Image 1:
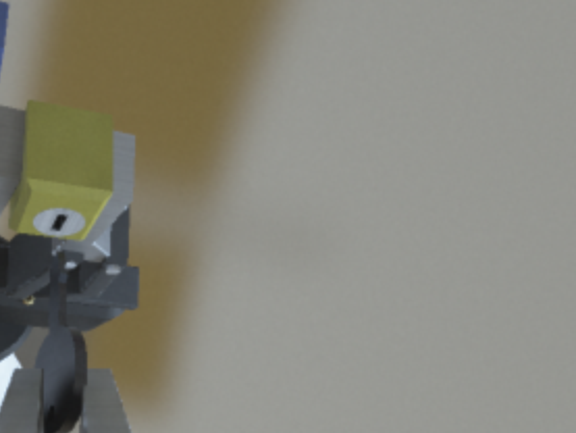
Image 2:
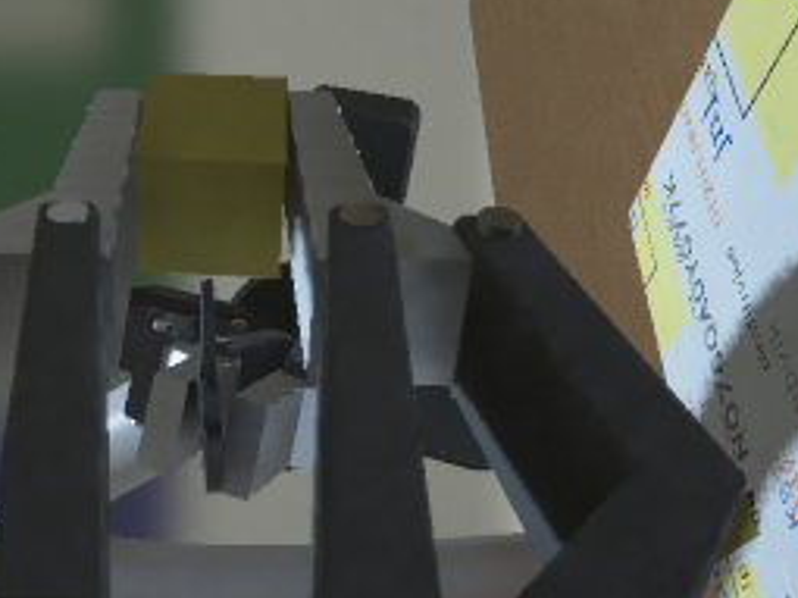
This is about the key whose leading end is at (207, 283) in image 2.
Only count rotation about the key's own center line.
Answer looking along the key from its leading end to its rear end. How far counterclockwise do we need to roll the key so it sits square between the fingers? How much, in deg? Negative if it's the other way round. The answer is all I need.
-23.9
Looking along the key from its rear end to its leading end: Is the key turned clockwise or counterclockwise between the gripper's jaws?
Clockwise
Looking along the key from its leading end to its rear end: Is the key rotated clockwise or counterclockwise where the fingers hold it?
Counterclockwise
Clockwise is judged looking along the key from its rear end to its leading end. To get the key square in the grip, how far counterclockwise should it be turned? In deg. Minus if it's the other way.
23.9
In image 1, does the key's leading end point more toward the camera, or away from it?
Away
